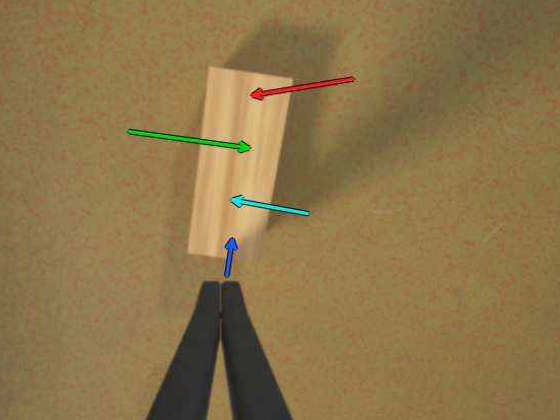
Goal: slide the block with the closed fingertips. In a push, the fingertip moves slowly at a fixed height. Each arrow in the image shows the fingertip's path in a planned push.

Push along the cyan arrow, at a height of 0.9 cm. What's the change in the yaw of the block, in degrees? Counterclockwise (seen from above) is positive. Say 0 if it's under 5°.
-30
